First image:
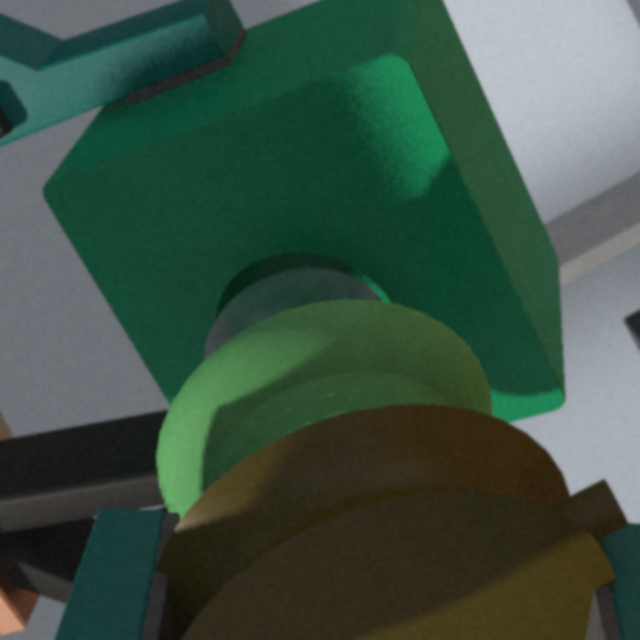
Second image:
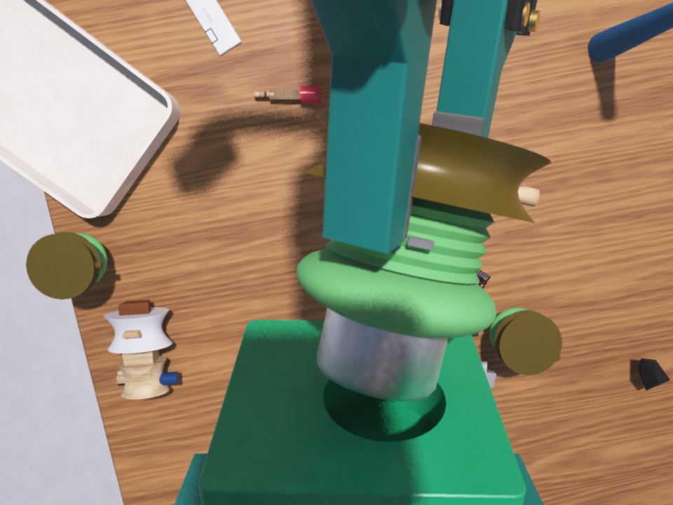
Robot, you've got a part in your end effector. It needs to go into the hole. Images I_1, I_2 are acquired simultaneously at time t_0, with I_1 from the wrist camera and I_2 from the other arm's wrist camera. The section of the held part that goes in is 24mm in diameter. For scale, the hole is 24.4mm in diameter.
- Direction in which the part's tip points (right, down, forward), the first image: [-0.23, -0.46, 0.86]
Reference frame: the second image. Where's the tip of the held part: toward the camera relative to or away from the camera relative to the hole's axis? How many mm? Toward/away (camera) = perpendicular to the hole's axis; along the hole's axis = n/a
Away, 0.3 mm
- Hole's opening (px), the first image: [307, 332]
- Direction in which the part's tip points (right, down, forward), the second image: [-0.21, 0.97, 0.13]
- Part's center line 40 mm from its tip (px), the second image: [421, 174]
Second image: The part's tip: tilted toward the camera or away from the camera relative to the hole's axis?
Toward
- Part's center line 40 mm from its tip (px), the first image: [380, 609]
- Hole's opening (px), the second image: [384, 396]
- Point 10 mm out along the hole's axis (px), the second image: [386, 355]
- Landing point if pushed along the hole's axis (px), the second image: [373, 394]
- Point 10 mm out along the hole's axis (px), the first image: [294, 381]
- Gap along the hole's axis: 4.8 mm
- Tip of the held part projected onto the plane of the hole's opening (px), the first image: [303, 319]
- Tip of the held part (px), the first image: [297, 342]
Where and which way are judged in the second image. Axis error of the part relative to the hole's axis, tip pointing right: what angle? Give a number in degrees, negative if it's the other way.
-10
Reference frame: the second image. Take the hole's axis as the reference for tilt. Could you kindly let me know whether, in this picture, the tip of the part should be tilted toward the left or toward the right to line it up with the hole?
The tip should be tilted toward the right.
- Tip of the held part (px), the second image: [374, 375]
